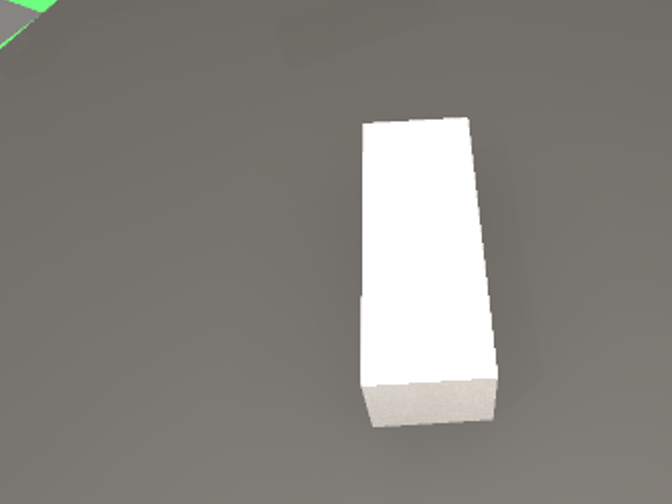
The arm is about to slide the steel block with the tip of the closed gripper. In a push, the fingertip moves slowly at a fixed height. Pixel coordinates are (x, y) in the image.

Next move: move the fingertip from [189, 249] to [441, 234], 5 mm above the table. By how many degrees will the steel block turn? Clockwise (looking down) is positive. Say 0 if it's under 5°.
31

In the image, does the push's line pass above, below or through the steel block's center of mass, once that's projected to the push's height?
Above it
